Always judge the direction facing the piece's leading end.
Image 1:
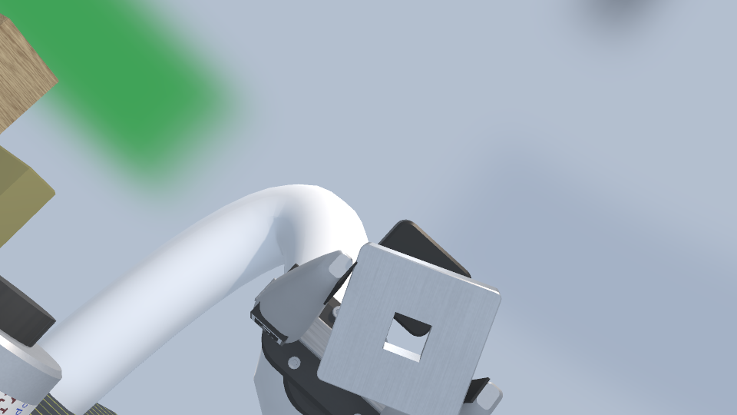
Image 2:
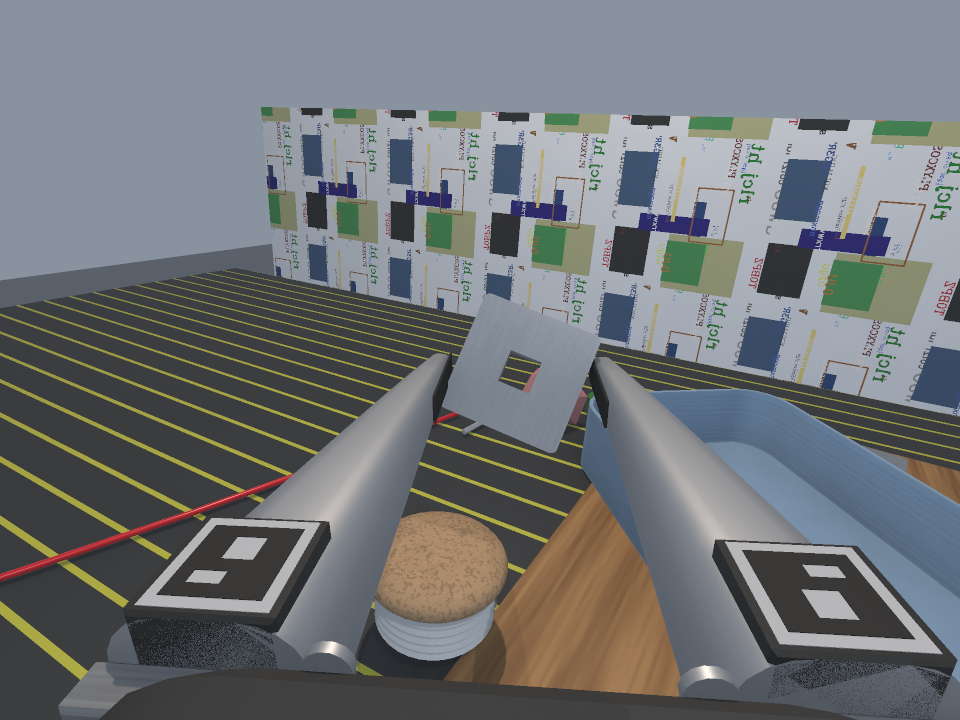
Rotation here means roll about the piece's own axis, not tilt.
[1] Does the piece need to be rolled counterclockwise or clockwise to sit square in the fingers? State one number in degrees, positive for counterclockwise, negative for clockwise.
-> -21

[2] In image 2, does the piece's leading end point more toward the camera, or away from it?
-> away
